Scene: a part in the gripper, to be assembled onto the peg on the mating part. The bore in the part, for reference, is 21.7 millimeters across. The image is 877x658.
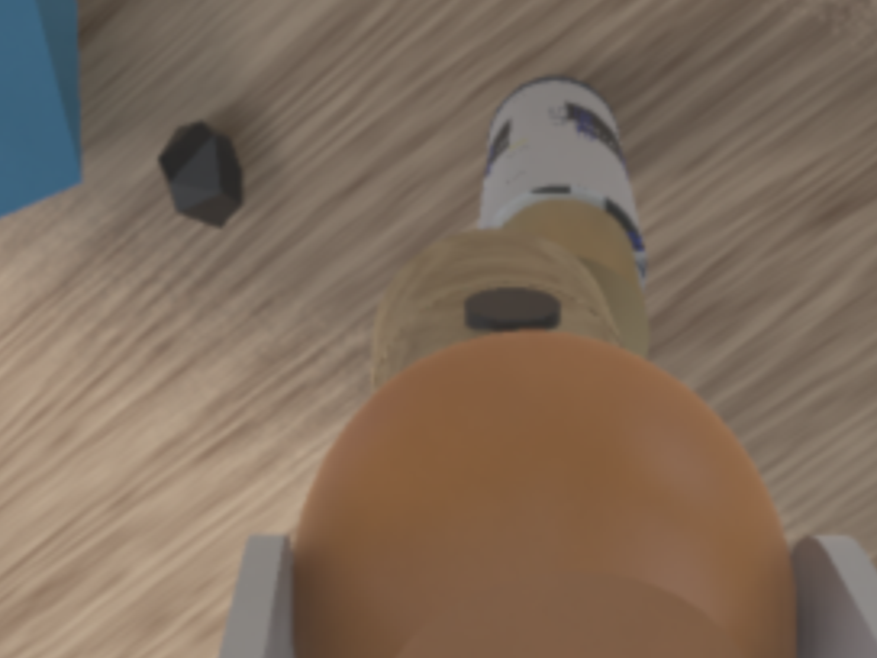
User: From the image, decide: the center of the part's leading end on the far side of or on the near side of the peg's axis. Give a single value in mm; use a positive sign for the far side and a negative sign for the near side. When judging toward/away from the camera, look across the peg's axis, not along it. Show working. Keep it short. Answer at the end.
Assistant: Leading end at (491, 342), peg at (563, 337)
Gap along the axis ≈ 1.5 mm
Pushed straight on, it lands at (492, 338)
Its miss has a component of 0.9 px to the far side
Scale that way ≈ 7.46 px/mm
Offset = 0.9 / 7.46 = 0.1 mm
Final answer: +0.1
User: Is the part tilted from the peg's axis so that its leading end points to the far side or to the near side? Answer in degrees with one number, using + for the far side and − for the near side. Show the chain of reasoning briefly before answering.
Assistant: Leading end at (491, 342)
50 mm back along its center line: (528, 541)
If it were straight, that would be at (477, 535)
The difference has a component of 6.4 px to the far side
At about 9.45 px/mm, that's 6.4 / 9.45 = 0.7 mm
Its back end leans asin(0.7 / 50) = 1° that way, so its leading end points to the near side
Final answer: -1
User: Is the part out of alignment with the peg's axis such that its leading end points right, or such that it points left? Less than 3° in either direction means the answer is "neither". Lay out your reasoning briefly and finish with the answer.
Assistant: Leading end at (491, 342)
50 mm back along its center line: (528, 541)
If it were straight, that would be at (477, 535)
The difference has a component of 50.4 px right
At about 10.77 px/mm, that's 50.4 / 10.77 = 4.7 mm
Its back end leans asin(4.7 / 50) = 5° that way, so its leading end points left
Final answer: Left
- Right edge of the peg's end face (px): (649, 338)
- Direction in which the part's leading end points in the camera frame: [-0.03, -0.43, 0.90]
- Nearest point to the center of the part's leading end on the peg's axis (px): (564, 341)
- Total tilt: 5°
